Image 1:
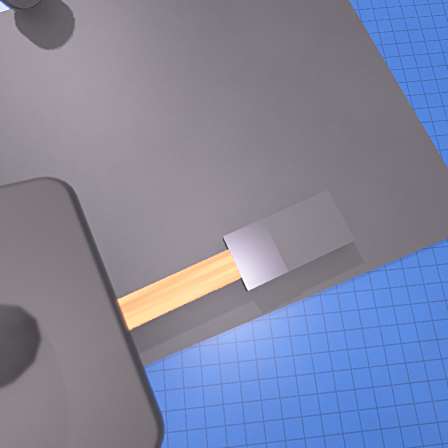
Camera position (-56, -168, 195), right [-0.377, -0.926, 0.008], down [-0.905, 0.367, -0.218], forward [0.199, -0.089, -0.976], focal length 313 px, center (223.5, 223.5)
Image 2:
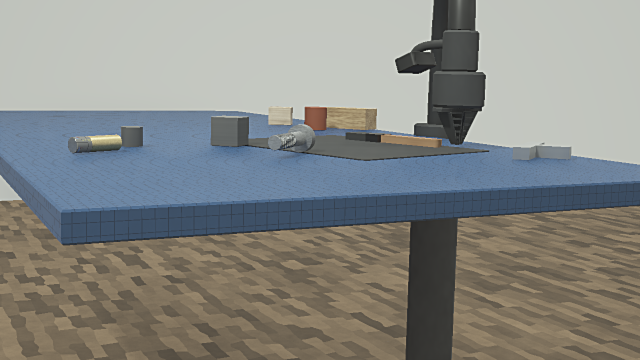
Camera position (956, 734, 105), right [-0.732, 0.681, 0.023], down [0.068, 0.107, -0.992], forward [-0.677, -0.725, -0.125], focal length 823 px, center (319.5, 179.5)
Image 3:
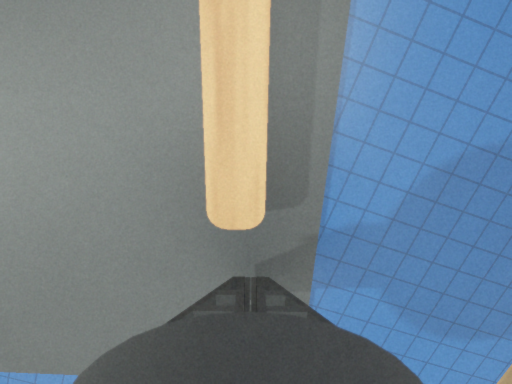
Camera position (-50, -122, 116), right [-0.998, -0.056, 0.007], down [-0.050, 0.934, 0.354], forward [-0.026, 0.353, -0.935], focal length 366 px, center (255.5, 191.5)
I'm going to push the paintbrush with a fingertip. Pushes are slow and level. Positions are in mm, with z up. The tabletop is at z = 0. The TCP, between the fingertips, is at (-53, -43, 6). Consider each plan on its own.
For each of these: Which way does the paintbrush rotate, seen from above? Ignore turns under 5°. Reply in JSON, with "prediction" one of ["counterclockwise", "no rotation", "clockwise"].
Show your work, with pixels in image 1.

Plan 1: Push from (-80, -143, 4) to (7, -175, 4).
Center of mass: (224, 269)
Path: (197, 350) to (194, 195)
Looking along the push, its line passes 17 mm left of the center of mass.
Pushing on the left turns it clockwise.
Answer: {"prediction": "clockwise"}

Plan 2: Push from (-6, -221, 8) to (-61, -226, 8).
Center of mass: (224, 269)
Path: (269, 186) to (313, 264)
Looking along the push, its line passes 49 mm left of the center of mass.
Pushing on the left turns it clockwise.
Answer: {"prediction": "clockwise"}

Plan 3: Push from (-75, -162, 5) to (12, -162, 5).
Center of mass: (224, 269)
Path: (223, 328) to (171, 195)
Looking along the push, its line passes 13 mm left of the center of mass.
Pushing on the left turns it clockwise.
Answer: {"prediction": "clockwise"}

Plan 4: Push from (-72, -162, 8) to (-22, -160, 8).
Center of mass: (224, 269)
Path: (223, 324) to (188, 244)
Looking along the push, its line passes 14 mm left of the center of mass.
Pushing on the left turns it clockwise.
Answer: {"prediction": "clockwise"}

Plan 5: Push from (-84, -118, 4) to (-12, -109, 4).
Center of mass: (224, 269)
Path: (158, 376) to (104, 262)
Looking along the push, its line passes 61 mm left of the center of mass.
Pushing on the left turns it clockwise.
Answer: {"prediction": "clockwise"}

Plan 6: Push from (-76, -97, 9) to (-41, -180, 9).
Center of mass: (224, 269)
Path: (114, 378) to (230, 262)
The line of the push goes through the center of mass.
The fingertip meets that side 70° from head-on, so it slides along it, and the force ends up left of the center of mass.
That turns it clockwise.
Answer: {"prediction": "clockwise"}
